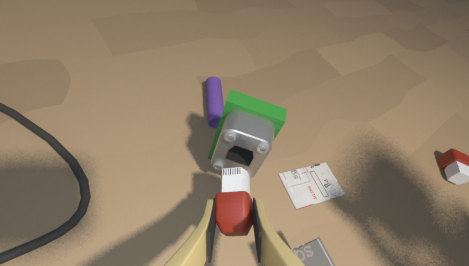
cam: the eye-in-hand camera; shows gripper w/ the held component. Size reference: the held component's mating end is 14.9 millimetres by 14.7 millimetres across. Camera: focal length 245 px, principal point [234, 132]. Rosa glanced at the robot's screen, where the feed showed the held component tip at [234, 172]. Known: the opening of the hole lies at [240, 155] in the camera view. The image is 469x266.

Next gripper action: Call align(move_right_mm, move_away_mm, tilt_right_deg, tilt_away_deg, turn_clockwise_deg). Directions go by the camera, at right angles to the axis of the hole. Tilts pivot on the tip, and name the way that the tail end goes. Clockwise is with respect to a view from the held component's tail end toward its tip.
align(0.8, -1.5, -13, -9, 26)
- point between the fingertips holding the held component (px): [234, 209]
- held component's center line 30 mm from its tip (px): [234, 229]
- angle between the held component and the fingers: 48.8 deg
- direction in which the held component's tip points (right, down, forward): [0.00, -0.86, 0.52]
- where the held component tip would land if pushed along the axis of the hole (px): [238, 156]
